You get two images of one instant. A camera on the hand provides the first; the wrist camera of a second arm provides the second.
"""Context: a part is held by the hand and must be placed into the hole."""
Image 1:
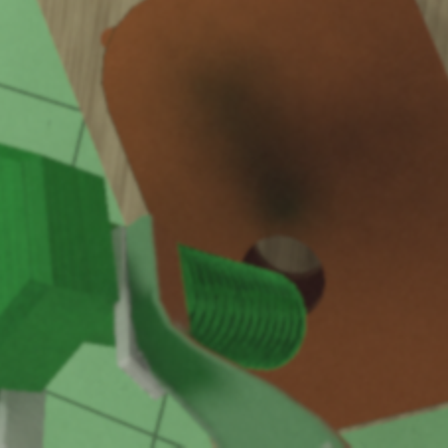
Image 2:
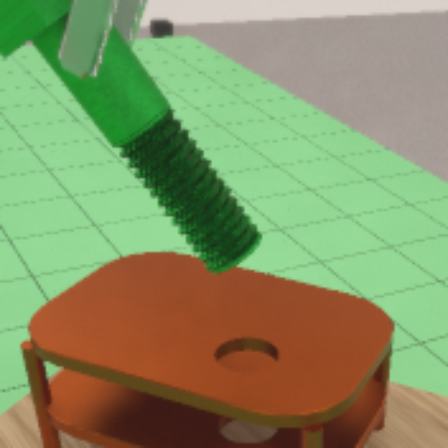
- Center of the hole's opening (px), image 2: (247, 354)
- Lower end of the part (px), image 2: (236, 253)
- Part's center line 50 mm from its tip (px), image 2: (92, 59)
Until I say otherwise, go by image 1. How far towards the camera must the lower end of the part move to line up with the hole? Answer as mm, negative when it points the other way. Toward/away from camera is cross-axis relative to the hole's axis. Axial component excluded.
-2.4
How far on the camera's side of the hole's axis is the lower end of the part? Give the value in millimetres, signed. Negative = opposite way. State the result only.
+2.4
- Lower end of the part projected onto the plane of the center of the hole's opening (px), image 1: (279, 265)
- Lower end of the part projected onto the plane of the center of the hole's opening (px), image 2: (239, 350)
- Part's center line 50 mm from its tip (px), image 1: (78, 276)
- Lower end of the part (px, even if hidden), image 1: (265, 320)
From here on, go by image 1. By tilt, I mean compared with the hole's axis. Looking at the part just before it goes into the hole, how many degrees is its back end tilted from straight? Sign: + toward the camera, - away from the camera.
+20°
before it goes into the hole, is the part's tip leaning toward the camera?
no
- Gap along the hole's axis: 27.3 mm
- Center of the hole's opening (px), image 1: (281, 278)
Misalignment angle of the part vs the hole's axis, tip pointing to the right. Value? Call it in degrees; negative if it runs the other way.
+28
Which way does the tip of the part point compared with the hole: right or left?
Right
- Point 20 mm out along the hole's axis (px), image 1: (271, 318)
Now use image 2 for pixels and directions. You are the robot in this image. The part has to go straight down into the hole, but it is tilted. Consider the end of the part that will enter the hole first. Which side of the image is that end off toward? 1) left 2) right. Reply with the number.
2
